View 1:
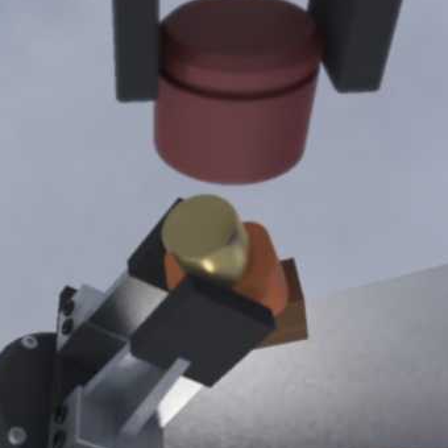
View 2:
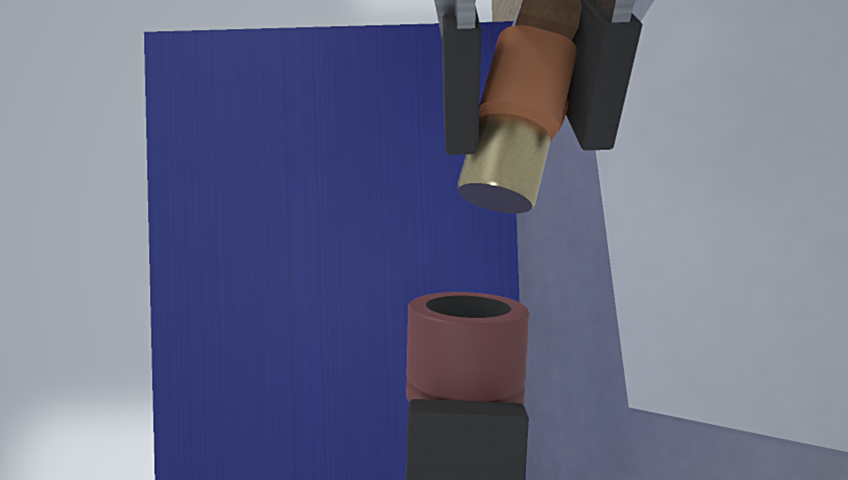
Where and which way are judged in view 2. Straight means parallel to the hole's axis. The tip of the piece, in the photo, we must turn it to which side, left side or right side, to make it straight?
right
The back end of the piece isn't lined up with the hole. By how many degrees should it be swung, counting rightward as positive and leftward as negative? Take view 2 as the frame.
-11.7°
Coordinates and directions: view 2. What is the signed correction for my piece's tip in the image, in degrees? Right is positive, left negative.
11.7°
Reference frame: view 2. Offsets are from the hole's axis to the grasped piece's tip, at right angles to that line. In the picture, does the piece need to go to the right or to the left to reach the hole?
It needs to go to the left.
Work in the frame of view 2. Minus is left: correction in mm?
-5 mm
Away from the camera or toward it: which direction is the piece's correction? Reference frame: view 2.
Away from the camera.
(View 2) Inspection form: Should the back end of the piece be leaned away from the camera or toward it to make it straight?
The back end should be leaned 22.0° toward the camera.
